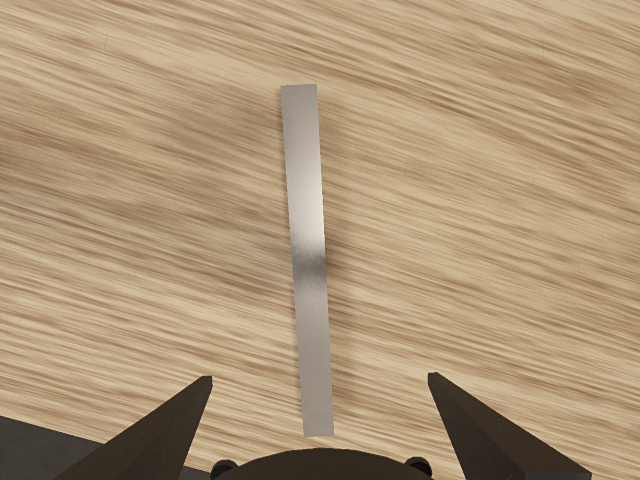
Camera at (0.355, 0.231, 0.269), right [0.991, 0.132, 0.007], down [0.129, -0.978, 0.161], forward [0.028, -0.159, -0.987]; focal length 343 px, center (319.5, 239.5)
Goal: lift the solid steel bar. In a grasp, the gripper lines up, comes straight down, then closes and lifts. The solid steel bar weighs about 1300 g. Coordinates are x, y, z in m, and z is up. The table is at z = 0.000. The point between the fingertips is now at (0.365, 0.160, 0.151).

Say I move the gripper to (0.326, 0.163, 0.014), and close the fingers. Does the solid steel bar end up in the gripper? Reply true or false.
false
